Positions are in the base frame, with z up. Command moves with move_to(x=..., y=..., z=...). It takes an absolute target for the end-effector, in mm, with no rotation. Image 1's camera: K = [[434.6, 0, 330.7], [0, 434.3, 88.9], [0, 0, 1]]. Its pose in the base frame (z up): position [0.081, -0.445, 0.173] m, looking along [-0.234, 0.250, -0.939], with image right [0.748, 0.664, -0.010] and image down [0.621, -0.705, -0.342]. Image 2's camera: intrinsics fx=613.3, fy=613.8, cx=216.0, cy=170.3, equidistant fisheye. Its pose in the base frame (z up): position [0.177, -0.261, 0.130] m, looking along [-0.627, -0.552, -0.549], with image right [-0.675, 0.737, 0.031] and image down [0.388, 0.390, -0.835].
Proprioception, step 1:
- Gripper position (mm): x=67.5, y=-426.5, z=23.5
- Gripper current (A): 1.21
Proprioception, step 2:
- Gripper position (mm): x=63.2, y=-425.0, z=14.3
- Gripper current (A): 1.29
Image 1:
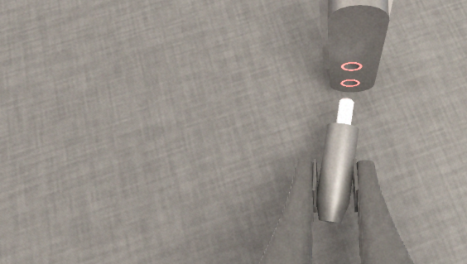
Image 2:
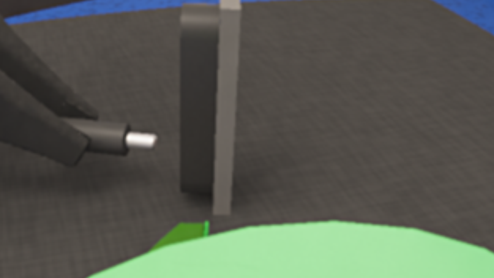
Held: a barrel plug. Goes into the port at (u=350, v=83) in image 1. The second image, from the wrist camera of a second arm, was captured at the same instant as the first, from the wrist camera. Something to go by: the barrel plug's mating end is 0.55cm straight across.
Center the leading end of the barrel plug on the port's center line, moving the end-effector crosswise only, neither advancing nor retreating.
move_to(x=64.4, y=-423.9, z=7.5)

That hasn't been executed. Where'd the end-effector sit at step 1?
x=67.5, y=-426.5, z=23.5

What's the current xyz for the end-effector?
x=63.2, y=-425.0, z=14.3
